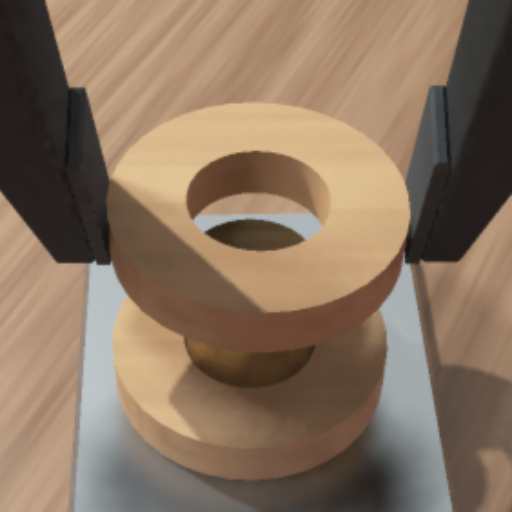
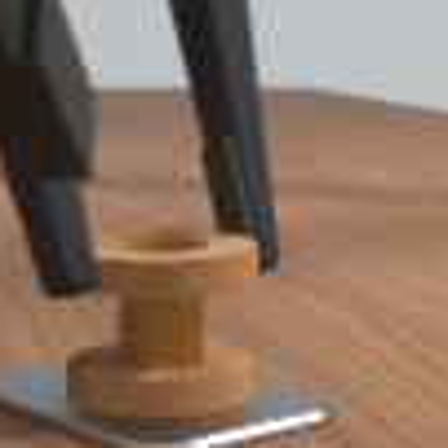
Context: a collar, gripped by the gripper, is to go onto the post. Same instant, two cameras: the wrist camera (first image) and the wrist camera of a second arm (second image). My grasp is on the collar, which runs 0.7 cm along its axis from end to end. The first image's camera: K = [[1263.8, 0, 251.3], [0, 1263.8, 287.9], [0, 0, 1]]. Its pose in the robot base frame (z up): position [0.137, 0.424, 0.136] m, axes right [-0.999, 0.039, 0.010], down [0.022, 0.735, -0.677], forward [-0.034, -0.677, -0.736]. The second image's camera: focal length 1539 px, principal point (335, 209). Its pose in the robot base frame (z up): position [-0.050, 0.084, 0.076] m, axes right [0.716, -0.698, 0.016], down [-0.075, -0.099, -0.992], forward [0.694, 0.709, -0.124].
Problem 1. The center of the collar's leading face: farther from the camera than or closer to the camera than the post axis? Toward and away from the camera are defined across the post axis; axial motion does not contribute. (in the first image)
Farther

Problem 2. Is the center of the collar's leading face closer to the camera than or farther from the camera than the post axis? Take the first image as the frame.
Farther

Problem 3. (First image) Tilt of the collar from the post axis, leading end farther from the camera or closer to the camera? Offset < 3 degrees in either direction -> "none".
none

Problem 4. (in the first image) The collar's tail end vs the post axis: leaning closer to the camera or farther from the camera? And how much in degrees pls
0 degrees
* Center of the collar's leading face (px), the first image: (256, 241)
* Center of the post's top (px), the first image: (250, 266)
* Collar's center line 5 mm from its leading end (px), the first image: (258, 211)
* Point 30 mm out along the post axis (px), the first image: (253, 70)
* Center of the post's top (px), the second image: (160, 293)
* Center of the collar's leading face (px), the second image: (163, 281)
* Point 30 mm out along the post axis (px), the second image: (161, 140)
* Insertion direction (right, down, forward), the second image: [-0.02, 0.99, 0.12]
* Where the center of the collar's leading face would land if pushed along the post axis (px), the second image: (163, 295)
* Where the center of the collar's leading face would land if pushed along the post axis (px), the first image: (256, 256)

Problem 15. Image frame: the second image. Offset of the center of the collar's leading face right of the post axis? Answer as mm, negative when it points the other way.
0

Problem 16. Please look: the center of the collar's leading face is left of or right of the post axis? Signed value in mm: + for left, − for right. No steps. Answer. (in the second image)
0
